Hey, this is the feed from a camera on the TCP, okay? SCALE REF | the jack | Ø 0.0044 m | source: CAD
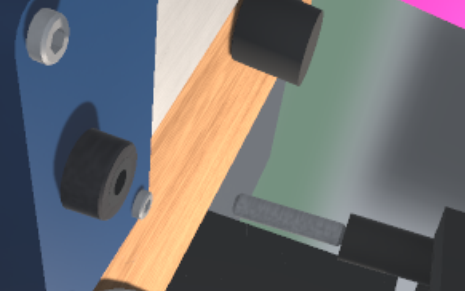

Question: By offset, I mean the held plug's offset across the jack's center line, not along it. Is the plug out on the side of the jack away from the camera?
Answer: No

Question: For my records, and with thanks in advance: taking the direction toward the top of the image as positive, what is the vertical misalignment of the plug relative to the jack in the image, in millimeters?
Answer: +3 mm

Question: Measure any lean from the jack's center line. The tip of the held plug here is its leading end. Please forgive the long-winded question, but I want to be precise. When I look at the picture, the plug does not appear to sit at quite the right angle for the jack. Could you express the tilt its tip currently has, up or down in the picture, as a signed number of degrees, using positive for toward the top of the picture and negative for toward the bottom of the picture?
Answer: -3°

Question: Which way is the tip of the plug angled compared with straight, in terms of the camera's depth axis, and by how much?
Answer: Away from the camera, 2°

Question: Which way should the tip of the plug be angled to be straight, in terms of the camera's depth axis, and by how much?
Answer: Toward the camera, 2°
